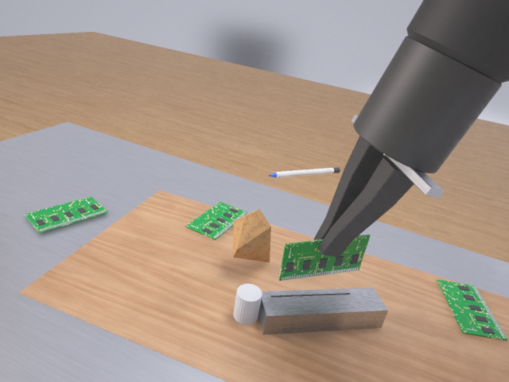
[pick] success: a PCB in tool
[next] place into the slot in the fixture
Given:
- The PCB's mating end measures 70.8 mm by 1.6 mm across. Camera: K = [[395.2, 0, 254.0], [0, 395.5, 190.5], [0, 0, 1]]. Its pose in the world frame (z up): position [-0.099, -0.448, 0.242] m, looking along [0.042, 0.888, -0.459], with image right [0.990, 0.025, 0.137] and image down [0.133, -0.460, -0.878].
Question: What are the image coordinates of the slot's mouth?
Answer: [311, 295]
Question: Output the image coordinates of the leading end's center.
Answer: [319, 274]
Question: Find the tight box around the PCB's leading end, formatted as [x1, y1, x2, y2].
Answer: [280, 269, 357, 280]
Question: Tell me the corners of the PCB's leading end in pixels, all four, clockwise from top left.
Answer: [280, 279], [356, 269], [357, 270], [281, 280]
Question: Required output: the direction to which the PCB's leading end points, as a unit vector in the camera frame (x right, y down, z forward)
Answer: [-0.08, 0.82, 0.57]
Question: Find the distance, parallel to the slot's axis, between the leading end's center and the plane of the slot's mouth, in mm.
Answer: 18.8 mm
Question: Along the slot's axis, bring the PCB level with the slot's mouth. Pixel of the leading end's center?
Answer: [315, 292]
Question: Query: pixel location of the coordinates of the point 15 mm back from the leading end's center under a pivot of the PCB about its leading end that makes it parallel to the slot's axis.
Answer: [323, 260]
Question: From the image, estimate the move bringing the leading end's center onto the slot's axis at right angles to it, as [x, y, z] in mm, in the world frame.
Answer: [-3.5, -4.1, 0.0]
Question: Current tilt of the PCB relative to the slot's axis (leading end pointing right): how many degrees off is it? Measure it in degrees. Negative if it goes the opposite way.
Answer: 1
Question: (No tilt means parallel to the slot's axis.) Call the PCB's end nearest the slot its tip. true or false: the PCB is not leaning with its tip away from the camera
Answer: false
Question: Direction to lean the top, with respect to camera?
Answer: Away from the camera.
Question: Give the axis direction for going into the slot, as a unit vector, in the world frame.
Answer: [0.00, 0.00, -1.00]
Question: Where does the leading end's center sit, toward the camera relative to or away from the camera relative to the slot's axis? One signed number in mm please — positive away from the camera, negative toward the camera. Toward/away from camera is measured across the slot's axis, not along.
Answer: 4.9
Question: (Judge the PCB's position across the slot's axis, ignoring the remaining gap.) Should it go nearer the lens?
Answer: Yes
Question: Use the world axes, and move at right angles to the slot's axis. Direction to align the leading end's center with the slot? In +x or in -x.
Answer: -x
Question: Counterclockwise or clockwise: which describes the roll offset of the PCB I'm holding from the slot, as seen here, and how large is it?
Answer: Counterclockwise, 3°.
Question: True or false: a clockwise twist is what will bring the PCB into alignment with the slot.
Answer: True
